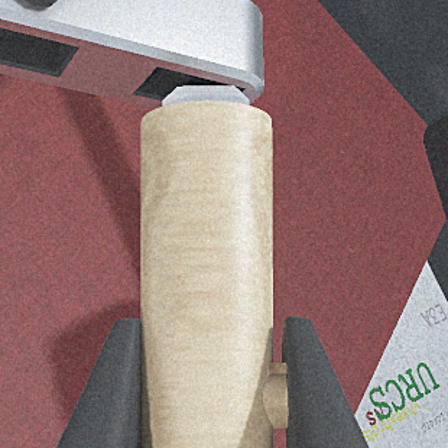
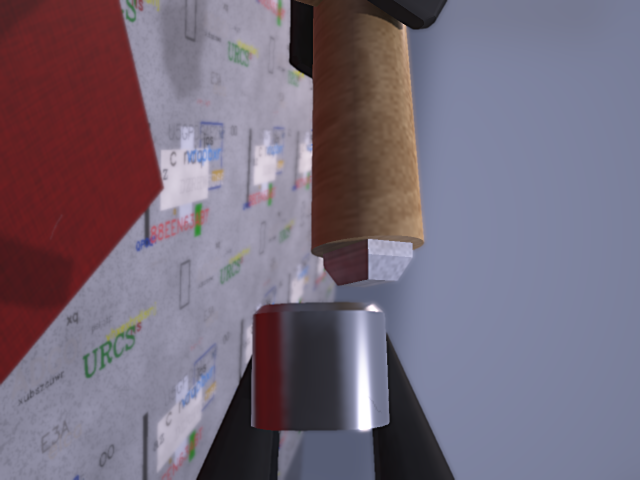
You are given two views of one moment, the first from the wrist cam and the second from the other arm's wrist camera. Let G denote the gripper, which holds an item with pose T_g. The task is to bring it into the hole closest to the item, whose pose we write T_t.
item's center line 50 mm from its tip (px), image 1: (207,404)
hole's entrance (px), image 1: (188,91)
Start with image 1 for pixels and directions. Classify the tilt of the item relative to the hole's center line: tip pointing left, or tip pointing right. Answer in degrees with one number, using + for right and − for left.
0.0
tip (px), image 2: (366,283)
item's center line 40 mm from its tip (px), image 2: (358,51)
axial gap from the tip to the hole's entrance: 3.7 mm
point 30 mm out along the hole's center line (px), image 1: (187,255)
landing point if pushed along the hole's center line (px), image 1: (206,73)
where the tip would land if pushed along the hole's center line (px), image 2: (367,307)
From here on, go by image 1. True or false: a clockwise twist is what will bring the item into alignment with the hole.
True
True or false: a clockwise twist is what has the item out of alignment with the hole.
False
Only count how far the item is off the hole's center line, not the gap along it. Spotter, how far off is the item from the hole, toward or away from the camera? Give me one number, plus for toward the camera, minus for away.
+6.3 mm
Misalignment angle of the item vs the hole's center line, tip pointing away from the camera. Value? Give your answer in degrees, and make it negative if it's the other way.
0.0
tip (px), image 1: (206,93)
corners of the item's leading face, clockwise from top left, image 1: (177,86), (234,85), (234,100), (179,101)
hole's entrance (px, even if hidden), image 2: (322,308)
